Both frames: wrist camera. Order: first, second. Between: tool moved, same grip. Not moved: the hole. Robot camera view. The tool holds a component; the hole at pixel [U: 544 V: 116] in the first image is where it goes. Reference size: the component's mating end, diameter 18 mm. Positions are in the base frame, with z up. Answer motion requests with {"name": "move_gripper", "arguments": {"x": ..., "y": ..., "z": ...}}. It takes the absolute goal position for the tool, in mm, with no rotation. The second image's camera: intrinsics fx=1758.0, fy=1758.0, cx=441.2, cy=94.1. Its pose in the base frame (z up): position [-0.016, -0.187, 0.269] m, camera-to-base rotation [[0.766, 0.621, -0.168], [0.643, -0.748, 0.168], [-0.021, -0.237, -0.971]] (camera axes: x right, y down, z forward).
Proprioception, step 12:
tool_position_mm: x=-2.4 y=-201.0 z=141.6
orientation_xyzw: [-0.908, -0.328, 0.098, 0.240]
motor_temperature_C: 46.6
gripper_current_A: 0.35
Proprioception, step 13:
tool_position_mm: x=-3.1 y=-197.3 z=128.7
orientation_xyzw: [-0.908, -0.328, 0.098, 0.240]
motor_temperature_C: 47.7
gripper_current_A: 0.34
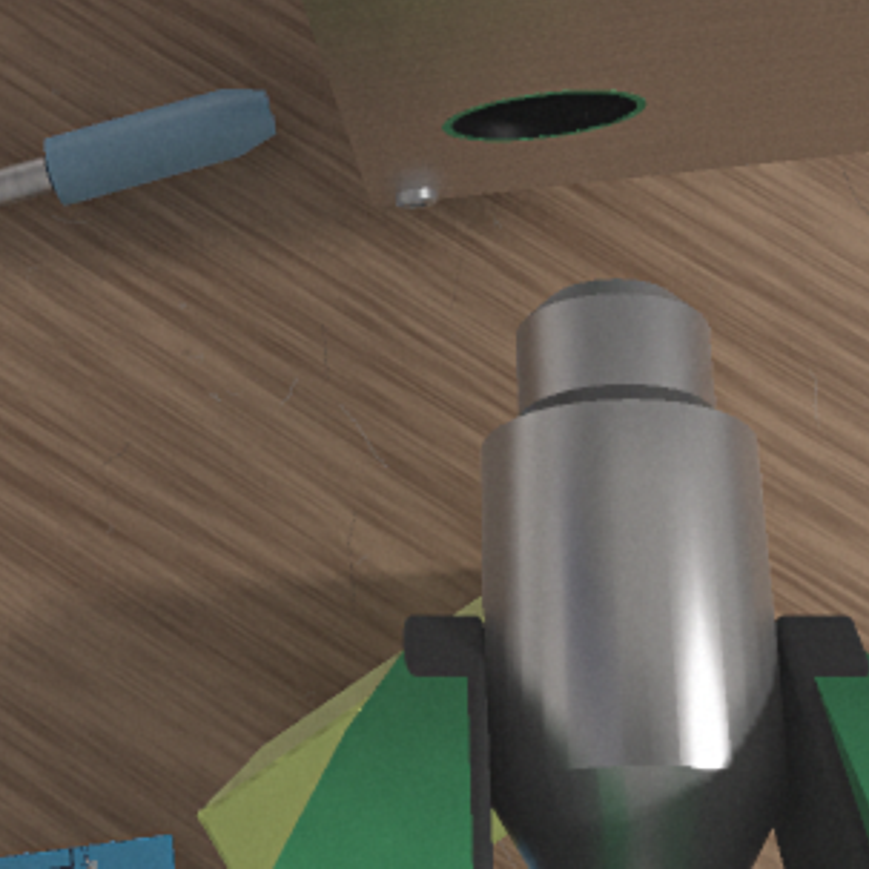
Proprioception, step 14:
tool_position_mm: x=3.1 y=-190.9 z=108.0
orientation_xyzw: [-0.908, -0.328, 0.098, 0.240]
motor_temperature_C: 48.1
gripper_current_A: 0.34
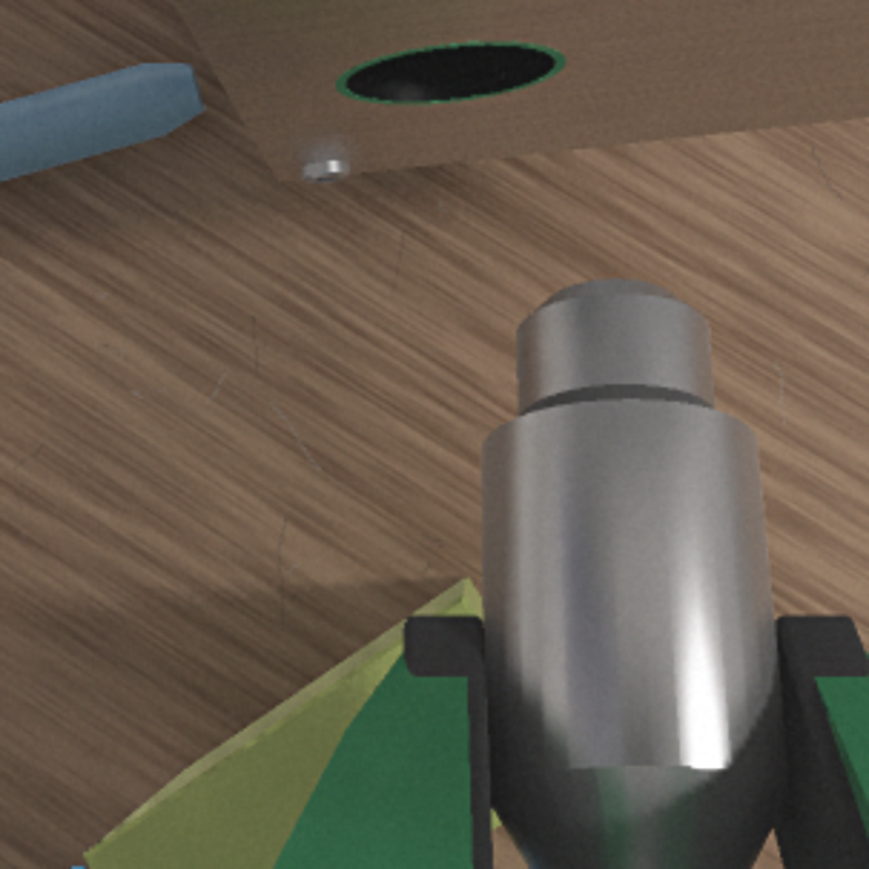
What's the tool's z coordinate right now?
108.0 mm

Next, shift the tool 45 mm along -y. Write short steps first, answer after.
Now at x=3.1 y=-190.9 z=108.0
Move by x=0.0 y=-45.0 z=0.0
x: 3.1 + 0.0 = 3.1
y: -190.9 - 45.0 = -235.9
z: 108.0 + 0.0 = 108.0
Final answer: {"name": "move_gripper", "arguments": {"x": 3.1, "y": -235.9, "z": 108.0}}

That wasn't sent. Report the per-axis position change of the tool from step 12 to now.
x=5.5 y=10.1 z=-33.6
